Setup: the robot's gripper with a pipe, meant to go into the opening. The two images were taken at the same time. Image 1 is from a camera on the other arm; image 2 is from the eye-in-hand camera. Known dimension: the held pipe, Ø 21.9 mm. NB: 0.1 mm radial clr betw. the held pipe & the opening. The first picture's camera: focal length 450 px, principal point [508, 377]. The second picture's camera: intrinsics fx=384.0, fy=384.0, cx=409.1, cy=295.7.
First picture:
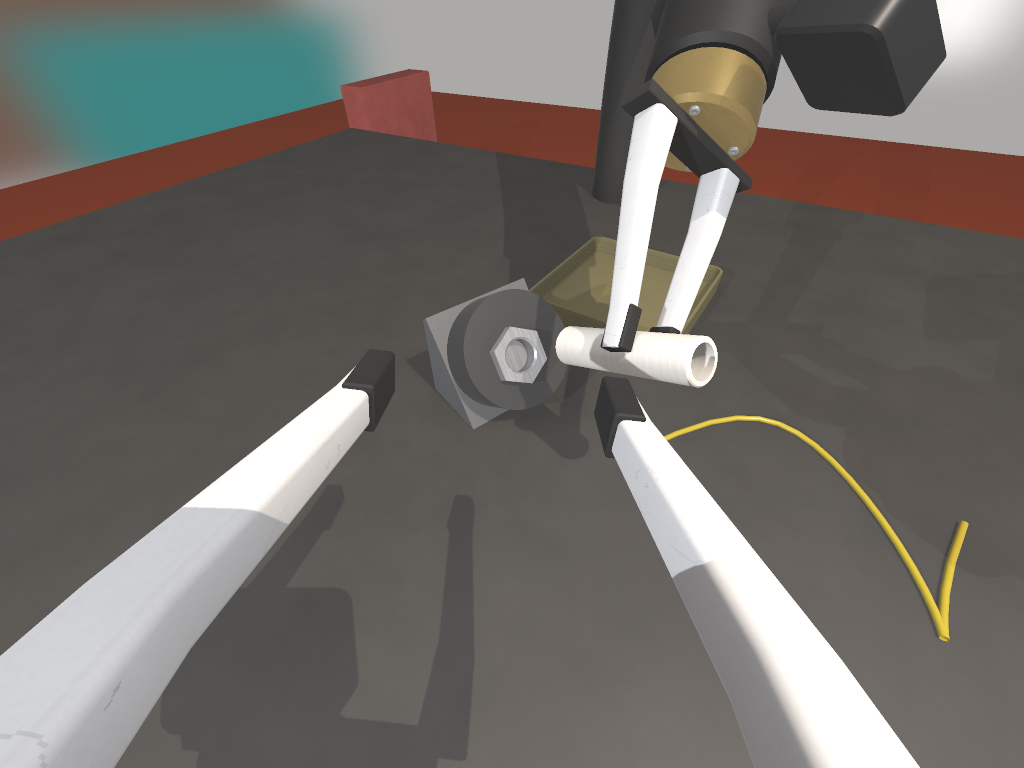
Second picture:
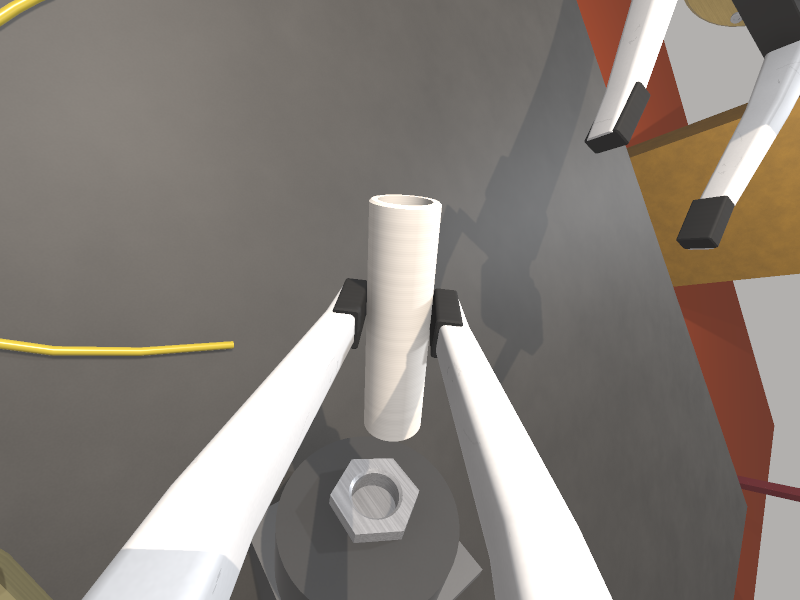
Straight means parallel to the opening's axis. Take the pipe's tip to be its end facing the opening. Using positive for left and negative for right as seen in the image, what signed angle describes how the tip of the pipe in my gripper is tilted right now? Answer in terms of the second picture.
-8°
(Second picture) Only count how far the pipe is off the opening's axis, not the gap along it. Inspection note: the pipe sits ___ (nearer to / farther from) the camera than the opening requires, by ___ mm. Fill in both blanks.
Nearer to, 4 mm
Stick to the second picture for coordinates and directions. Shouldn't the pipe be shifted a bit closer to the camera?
No
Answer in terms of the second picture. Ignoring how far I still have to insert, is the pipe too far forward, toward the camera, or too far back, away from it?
It's too far forward.
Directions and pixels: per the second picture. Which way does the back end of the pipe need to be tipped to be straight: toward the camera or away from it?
The back end needs to be tipped toward the camera.
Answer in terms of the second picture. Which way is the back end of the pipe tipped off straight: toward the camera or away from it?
The back end is tipped away from the camera.
